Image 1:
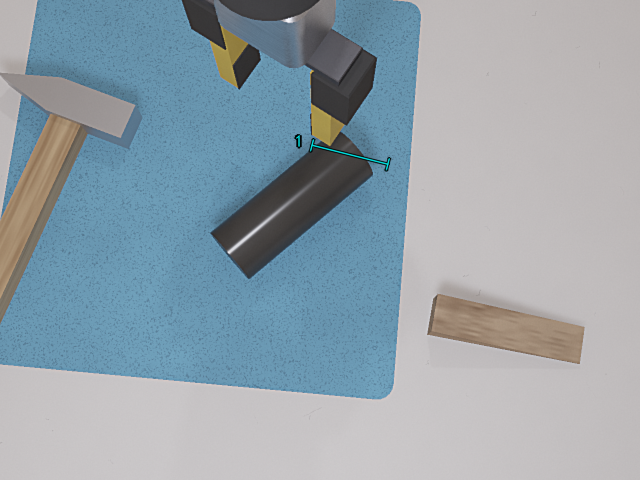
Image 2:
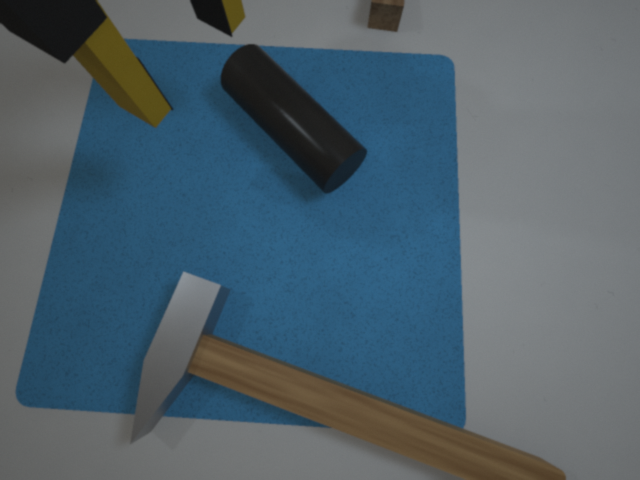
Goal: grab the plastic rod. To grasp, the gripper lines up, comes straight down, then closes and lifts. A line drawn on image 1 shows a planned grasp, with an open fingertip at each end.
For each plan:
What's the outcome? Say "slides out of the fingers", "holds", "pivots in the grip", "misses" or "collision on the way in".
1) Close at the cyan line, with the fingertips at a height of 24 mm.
collision on the way in
